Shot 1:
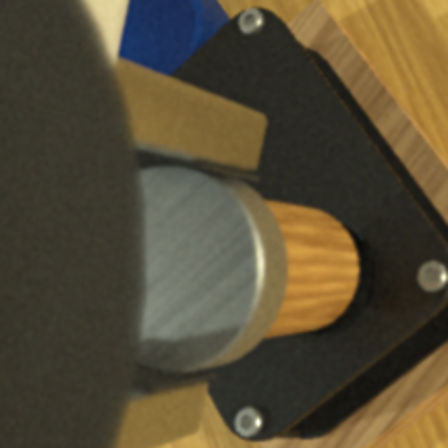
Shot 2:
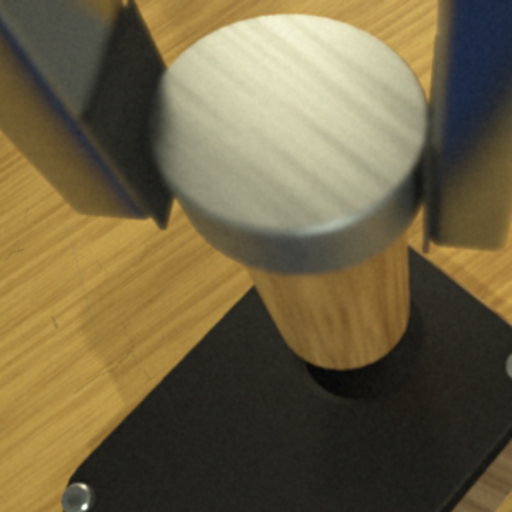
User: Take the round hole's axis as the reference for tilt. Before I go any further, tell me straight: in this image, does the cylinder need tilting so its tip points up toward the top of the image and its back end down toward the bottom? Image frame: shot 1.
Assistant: No
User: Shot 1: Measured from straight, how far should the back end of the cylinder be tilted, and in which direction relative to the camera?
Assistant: 7°, away from the camera
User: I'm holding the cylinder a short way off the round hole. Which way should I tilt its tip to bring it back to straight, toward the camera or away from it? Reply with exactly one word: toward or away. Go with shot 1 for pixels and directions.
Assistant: toward
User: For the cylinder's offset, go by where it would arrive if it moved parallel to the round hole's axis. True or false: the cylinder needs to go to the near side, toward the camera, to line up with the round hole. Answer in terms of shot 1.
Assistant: False
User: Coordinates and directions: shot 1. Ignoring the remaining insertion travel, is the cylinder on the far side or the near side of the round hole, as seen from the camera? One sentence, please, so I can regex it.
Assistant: It is on the near side.
